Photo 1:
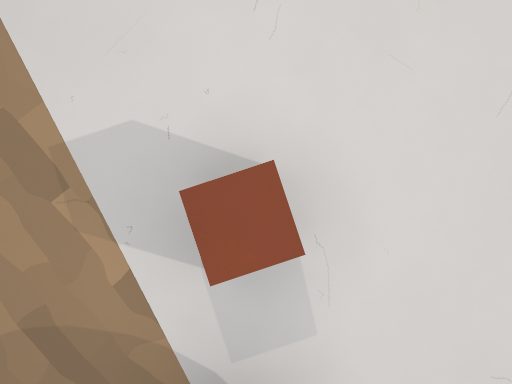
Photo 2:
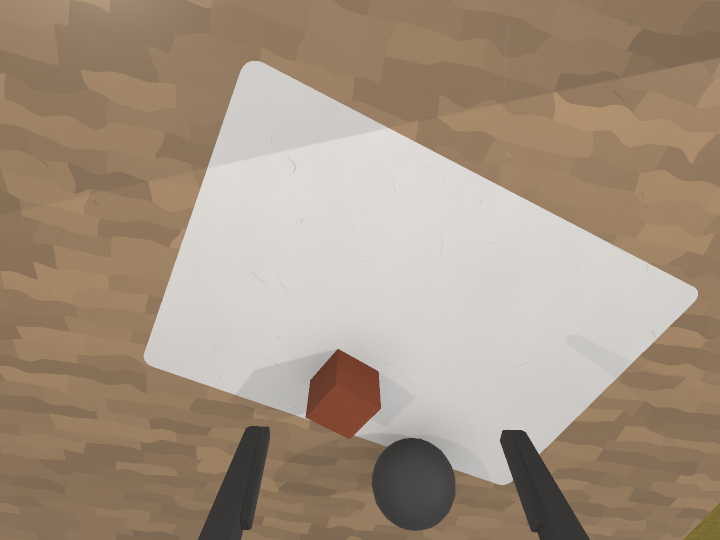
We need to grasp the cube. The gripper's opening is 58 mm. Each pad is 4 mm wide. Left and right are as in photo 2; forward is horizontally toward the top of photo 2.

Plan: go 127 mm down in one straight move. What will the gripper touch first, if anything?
Nothing
